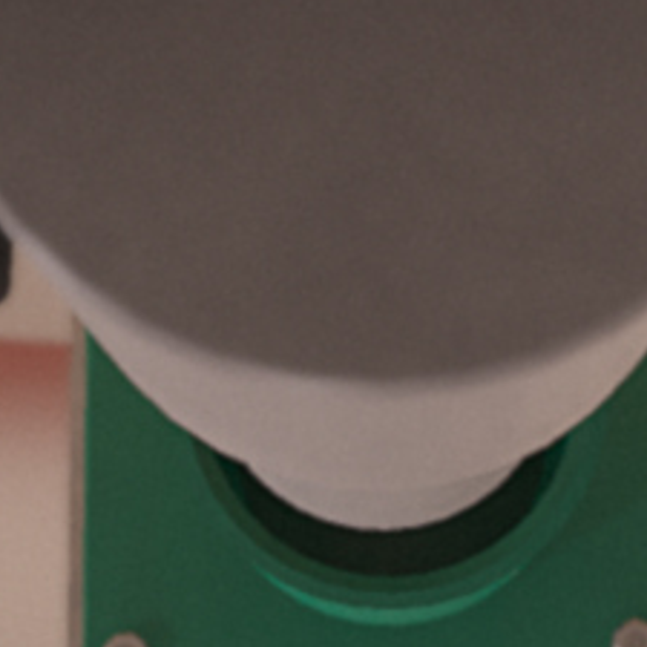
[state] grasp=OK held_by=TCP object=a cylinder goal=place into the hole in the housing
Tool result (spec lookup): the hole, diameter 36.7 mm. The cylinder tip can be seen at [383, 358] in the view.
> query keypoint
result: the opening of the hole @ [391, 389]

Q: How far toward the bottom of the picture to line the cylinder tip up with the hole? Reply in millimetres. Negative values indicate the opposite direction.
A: 1.3
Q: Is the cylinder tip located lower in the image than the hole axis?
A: No
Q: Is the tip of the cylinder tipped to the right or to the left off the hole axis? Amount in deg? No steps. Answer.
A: 0°
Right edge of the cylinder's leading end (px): [553, 361]
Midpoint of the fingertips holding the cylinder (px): [379, 106]
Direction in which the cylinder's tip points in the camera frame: [-0.11, 0.16, 0.98]
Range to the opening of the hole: 20.0 cm
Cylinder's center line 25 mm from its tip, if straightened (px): [382, 309]
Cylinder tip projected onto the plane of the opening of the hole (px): [384, 376]
